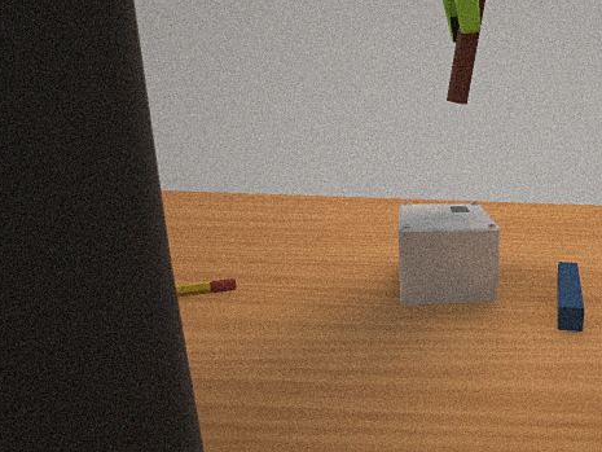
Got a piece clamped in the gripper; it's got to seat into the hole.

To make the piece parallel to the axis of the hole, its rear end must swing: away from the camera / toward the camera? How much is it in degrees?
1 deg toward
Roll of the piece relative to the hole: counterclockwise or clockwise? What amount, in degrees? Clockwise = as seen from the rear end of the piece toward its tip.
4 deg counterclockwise
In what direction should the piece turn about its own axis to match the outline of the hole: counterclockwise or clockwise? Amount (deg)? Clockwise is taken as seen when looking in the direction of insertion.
4 deg clockwise
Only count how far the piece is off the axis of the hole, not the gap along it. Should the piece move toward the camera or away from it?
toward
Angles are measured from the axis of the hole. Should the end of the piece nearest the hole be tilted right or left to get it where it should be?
right
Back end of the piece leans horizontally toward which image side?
Right
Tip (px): [456, 102]
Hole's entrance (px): [459, 209]
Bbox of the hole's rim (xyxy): [449, 206, 470, 212]
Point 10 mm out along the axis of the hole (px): [459, 196]
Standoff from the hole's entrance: 77.8 mm
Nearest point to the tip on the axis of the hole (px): [460, 101]
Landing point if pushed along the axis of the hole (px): [455, 205]
